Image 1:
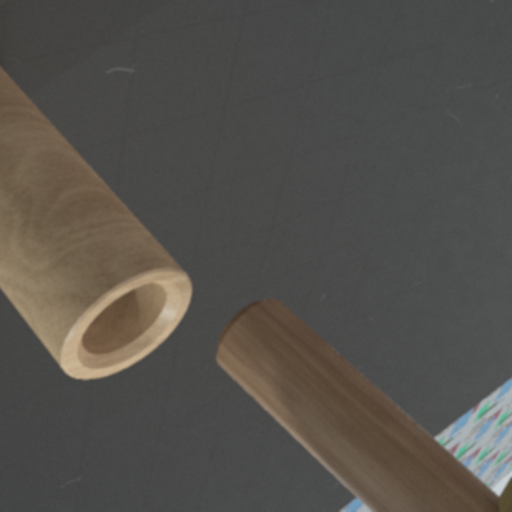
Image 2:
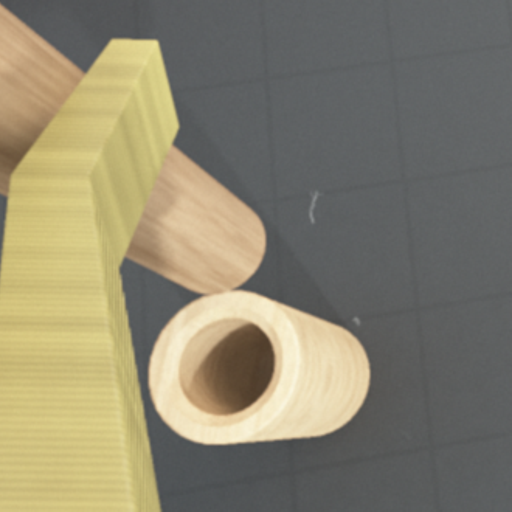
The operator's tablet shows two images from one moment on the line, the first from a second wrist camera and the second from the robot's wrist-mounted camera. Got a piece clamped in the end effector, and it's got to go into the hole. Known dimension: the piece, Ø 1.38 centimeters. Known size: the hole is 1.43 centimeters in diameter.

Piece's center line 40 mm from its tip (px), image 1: x=419, y=489
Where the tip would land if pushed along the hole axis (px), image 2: x=236, y=256
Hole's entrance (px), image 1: x=131, y=325
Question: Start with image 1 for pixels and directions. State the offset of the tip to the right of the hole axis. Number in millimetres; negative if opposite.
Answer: 12.5
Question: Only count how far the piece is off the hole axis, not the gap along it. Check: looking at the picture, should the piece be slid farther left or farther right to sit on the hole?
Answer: Farther left
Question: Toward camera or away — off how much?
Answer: 10.2 mm away from the camera.
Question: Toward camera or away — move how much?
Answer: 10.2 mm toward the camera.
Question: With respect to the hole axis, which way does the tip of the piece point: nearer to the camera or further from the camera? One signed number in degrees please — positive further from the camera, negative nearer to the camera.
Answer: -1
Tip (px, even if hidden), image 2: x=221, y=249
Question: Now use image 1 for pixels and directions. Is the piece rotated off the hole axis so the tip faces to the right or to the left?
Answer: Left
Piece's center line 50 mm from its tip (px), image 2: x=66, y=147
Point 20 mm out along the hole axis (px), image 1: x=206, y=416
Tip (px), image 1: x=242, y=325
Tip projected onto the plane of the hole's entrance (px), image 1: x=215, y=295
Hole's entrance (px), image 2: x=224, y=365
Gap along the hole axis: 7.6 mm
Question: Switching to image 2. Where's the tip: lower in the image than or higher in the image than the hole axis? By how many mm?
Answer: Higher, 15.5 mm
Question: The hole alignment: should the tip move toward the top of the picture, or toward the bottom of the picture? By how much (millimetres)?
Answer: Down, 15.5 mm
